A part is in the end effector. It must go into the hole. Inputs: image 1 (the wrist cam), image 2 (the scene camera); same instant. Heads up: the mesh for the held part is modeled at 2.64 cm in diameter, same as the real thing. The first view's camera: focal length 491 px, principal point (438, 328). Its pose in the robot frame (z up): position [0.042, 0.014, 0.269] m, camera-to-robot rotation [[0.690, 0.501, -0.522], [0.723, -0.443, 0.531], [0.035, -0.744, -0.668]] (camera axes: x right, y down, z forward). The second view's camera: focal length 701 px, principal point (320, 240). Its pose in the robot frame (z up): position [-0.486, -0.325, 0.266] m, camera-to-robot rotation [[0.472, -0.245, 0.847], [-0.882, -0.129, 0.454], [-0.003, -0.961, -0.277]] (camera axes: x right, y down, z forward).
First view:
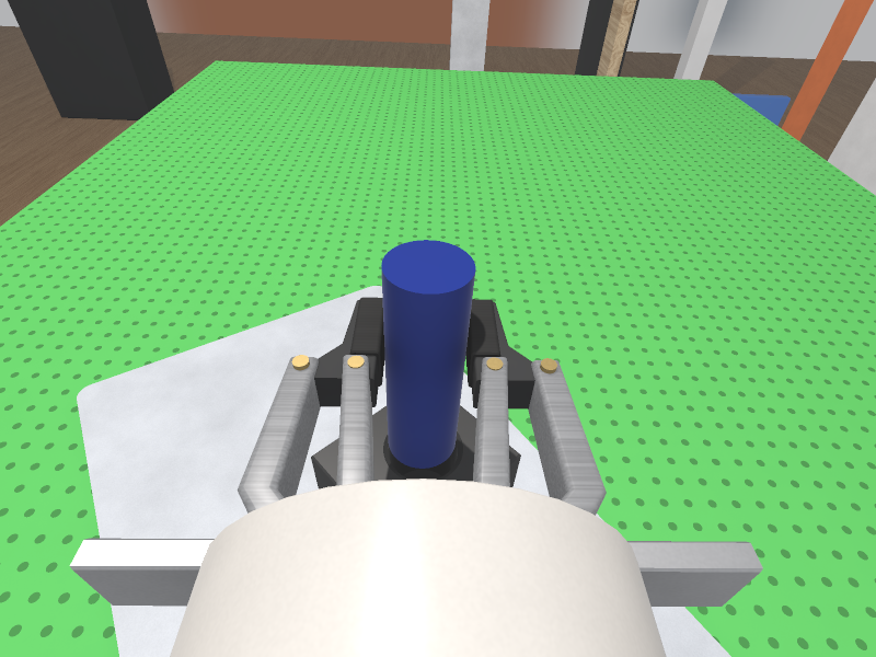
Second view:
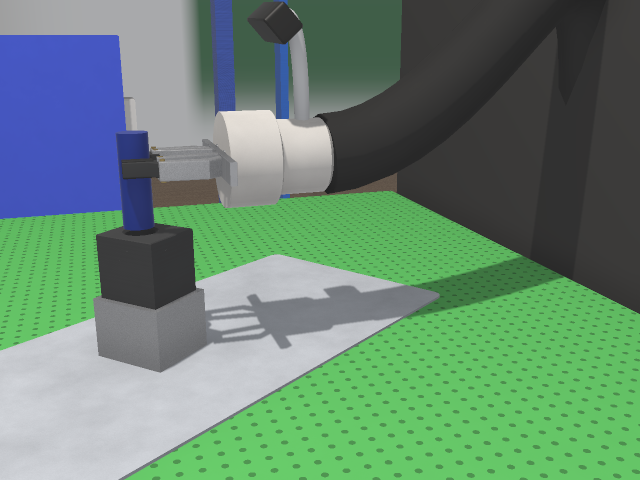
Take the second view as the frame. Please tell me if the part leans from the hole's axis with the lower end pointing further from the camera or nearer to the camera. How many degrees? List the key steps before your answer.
If it were straight, the part would be seen about 76° from end-on
It's seen about 76° from end-on
Its upper end leans 76 - 76 = 0°
=> 0°
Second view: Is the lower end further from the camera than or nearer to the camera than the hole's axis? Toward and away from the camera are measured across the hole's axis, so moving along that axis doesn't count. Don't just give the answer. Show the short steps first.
The second view: lower end at (139, 226), hole at (140, 230)
The first view: lower end at (421, 438), hole at (423, 447)
Let g be the gap along the axis, d the offset away from the second view's camera, and s the offset to the right in the second view
s ≈ -1.0 mm
In the second view it looks 3.9 mm out along the axis: 0.97 g + 0.26 d = 3.9
In the first view it looks -0.6 mm across the axis (right is positive): 1.0 d - 0.06 s = -0.6
Solving: g = 4.2 mm, d = -0.7 mm
=> nearer
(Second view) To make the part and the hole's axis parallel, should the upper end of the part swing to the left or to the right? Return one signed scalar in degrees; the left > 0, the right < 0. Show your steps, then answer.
Lower end at (139, 226)
50 mm back along its center line: (134, 169)
If it were straight, that would be at (134, 169)
The difference has a component of 0.1 px to the left
At about 1.21 px/mm, that's 0.1 / 1.21 = 0.1 mm
Its upper end leans asin(0.1 / 50) = 0° that way
=> 0
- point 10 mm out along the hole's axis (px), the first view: (423, 432)
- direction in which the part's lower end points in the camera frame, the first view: [-0.04, 0.74, 0.67]
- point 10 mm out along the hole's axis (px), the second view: (139, 219)
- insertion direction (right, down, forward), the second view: [0.00, 0.96, 0.28]
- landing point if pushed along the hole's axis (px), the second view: (139, 231)
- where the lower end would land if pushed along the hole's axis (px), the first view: (421, 445)
